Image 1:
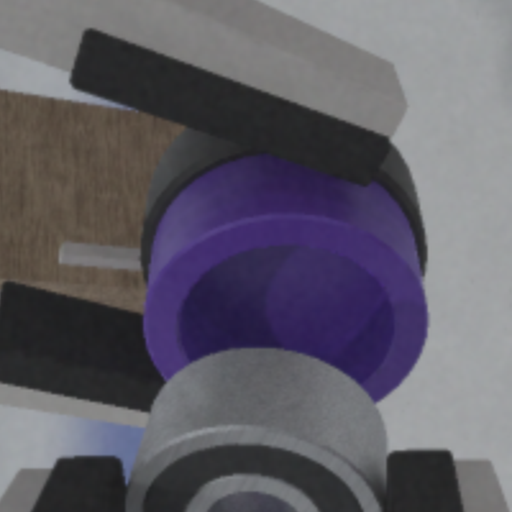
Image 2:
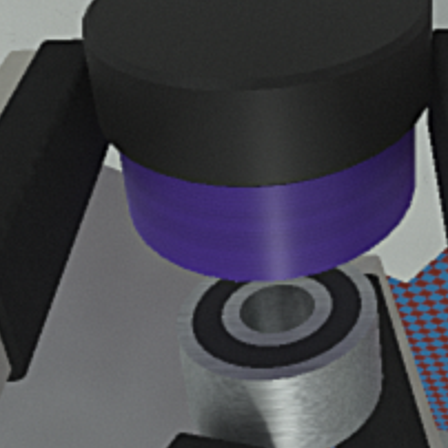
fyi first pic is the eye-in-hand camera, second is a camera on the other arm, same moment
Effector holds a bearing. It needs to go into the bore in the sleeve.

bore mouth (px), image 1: (288,334)
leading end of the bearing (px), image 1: (268,444)
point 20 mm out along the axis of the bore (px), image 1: (292,465)
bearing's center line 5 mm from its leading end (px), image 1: (262,478)
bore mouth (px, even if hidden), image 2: (273,180)
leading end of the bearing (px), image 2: (277,307)
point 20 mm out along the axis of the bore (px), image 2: (283,307)
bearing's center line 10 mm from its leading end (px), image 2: (284,374)
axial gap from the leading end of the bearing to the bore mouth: 18 mm
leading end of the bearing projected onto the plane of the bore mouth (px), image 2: (267,193)
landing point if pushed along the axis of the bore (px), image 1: (267,331)
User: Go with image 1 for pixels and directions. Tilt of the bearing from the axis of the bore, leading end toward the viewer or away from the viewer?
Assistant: away
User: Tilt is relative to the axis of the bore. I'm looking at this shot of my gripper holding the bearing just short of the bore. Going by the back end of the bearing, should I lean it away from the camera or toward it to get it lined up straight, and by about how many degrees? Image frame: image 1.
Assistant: Away from the camera, 6°
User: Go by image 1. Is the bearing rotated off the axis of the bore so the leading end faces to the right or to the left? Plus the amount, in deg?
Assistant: right, 7 deg
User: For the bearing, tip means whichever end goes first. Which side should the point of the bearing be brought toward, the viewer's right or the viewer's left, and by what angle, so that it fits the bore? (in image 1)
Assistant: The viewer's left, 7°
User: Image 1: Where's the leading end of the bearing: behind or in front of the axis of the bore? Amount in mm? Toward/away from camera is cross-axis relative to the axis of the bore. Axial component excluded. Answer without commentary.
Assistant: 0 mm
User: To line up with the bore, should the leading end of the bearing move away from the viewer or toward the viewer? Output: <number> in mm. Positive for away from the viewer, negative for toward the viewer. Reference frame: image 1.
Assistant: 0
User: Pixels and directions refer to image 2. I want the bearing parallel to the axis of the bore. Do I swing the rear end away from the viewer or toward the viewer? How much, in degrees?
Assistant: away, 9 deg
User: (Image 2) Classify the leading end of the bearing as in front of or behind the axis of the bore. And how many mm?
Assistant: in front, 2 mm
